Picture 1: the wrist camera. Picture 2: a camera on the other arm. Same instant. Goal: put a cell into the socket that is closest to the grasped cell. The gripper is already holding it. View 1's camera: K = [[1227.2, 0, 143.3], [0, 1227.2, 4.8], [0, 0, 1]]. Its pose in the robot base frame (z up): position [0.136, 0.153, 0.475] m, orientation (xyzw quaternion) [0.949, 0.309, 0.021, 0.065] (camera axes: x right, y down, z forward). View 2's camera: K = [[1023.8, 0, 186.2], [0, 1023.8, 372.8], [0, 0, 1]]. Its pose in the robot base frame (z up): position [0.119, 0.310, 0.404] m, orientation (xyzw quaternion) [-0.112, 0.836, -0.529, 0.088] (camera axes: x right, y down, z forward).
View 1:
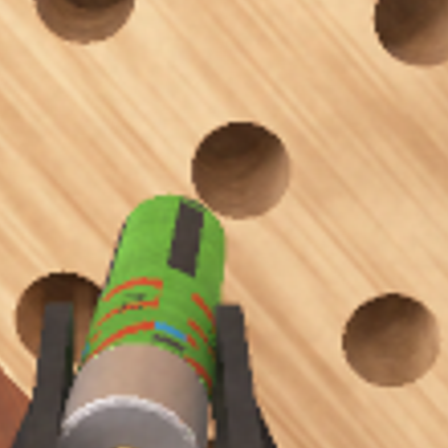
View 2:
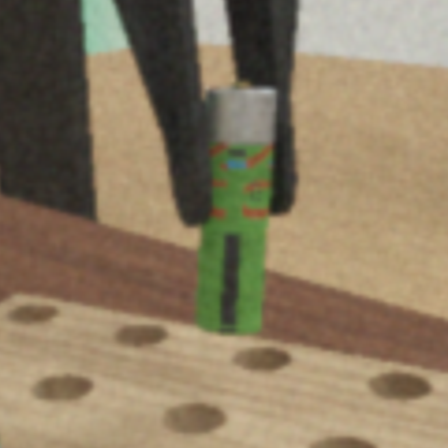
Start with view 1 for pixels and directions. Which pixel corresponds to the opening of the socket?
(241, 170)
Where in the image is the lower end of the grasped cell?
(172, 243)
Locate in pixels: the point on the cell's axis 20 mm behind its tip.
(158, 315)
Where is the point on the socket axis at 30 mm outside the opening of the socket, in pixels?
(260, 237)
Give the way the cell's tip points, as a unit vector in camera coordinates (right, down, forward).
[0.11, -0.23, 0.97]
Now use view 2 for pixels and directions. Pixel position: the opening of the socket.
(193, 418)
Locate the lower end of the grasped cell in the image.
(228, 327)
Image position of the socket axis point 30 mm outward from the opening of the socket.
(189, 288)
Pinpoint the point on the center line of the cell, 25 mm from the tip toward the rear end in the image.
(234, 212)
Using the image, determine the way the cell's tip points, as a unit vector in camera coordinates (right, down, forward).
[-0.04, 0.95, 0.31]
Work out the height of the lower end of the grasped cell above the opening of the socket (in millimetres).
17.5
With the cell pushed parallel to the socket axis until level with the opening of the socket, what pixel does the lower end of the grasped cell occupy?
(229, 400)
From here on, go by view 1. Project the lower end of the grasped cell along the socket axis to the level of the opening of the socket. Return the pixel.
(169, 204)
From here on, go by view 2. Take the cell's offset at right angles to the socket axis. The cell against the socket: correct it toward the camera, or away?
toward the camera
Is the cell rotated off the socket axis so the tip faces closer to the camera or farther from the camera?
closer
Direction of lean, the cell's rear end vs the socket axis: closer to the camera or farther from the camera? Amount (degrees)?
7 degrees farther
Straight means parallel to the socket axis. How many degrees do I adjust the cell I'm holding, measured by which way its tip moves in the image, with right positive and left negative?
4°
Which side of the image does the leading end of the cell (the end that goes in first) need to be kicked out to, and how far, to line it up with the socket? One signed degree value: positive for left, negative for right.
-4°
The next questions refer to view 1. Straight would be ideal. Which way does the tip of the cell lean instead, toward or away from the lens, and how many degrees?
Toward the lens, 4°
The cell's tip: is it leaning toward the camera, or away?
toward
